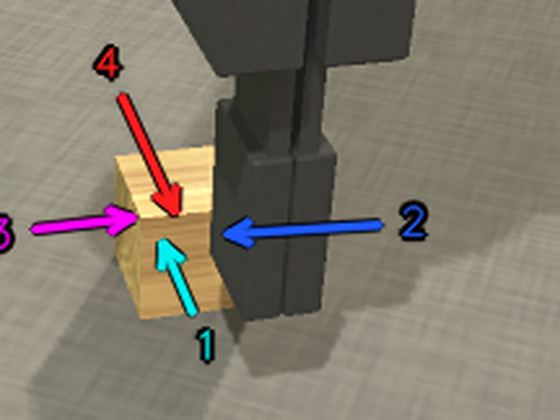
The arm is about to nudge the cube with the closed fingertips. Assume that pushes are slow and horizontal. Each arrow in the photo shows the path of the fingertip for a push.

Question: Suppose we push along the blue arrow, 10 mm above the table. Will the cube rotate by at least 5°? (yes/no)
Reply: no
